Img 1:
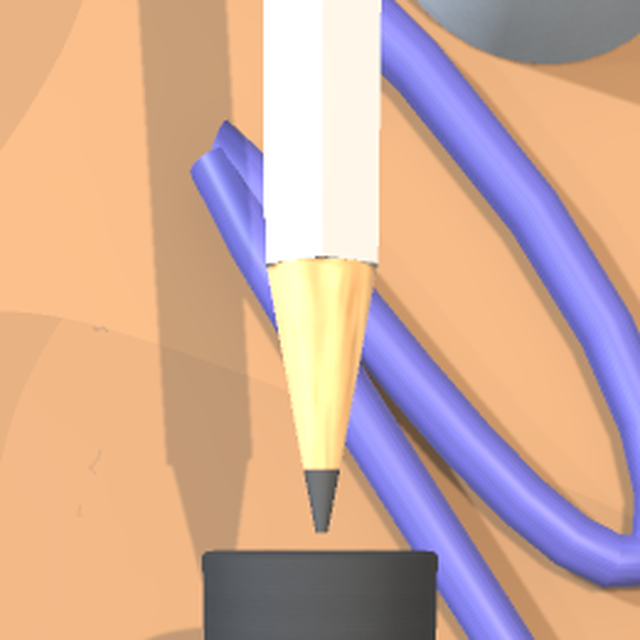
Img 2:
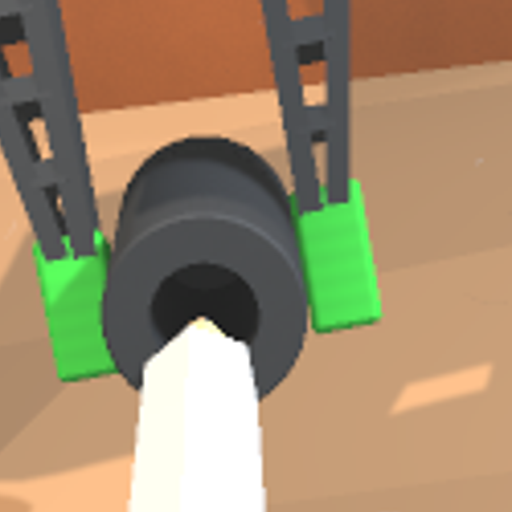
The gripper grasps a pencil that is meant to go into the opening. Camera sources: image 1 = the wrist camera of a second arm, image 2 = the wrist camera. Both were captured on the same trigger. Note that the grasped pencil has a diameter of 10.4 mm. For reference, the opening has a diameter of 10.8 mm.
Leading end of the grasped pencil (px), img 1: x=321, y=533
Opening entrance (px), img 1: x=320, y=551
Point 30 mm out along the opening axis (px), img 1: x=320, y=169
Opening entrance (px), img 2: x=204, y=317
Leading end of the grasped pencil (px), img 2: x=202, y=321
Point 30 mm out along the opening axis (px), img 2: x=203, y=409
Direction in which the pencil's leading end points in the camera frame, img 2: [0.00, -0.45, 0.89]
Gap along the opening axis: 1.5 mm
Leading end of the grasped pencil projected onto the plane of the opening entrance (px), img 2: x=202, y=317
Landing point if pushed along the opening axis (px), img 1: x=321, y=551
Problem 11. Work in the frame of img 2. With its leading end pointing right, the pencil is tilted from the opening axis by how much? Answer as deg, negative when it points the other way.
0
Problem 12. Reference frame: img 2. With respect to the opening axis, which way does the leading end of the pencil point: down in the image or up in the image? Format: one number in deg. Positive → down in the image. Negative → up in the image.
0
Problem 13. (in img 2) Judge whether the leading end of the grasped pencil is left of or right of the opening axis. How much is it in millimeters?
Left, 0.2 mm
